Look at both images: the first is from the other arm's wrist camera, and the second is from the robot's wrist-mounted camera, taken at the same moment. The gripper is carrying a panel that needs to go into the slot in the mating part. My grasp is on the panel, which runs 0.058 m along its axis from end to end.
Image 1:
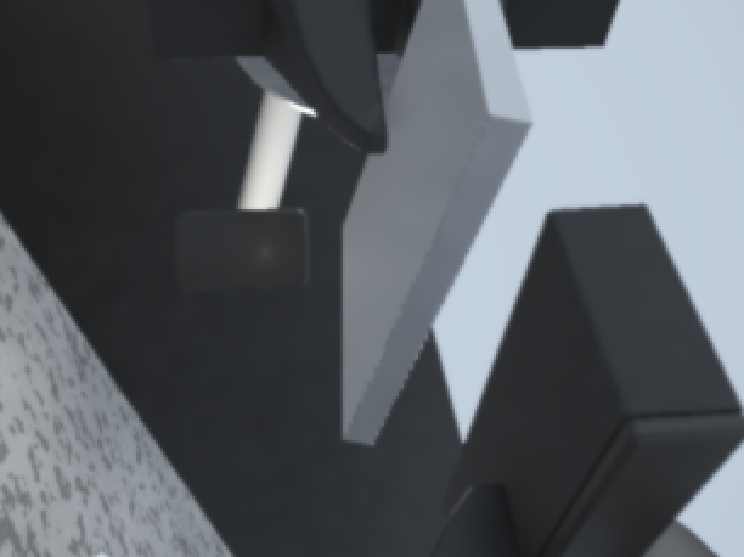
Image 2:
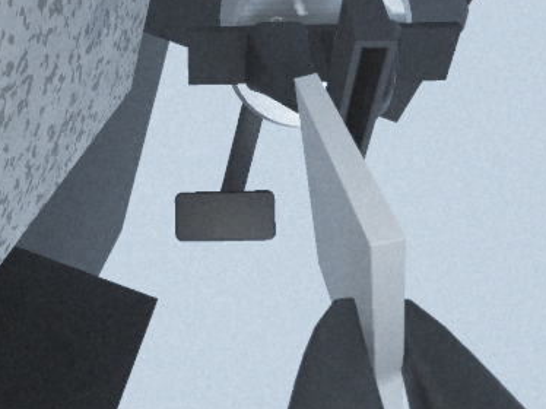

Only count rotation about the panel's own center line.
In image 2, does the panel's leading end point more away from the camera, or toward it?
away
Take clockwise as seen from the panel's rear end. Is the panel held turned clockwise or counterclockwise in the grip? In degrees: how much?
counterclockwise, 12.3°
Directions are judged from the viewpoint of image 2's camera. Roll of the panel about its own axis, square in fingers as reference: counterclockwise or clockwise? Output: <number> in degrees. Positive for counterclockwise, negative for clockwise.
12.3
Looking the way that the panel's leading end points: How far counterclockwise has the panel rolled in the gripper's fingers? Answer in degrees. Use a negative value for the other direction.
12.3
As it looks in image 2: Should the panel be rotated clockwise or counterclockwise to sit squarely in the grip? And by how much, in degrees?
clockwise, 12.3°
